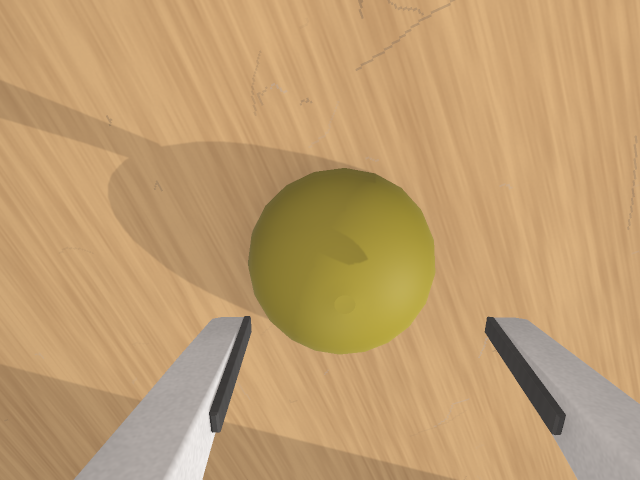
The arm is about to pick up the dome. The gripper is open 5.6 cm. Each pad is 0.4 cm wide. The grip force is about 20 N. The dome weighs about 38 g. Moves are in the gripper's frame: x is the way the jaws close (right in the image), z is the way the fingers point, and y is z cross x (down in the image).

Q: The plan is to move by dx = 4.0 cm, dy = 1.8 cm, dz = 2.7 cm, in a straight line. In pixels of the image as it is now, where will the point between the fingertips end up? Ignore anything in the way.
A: (484, 325)

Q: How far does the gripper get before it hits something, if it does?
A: About 2.5 cm

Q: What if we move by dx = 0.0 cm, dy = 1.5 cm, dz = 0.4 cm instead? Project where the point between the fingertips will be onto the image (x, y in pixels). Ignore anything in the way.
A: (364, 362)

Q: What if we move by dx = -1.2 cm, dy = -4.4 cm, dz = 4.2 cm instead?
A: (320, 122)
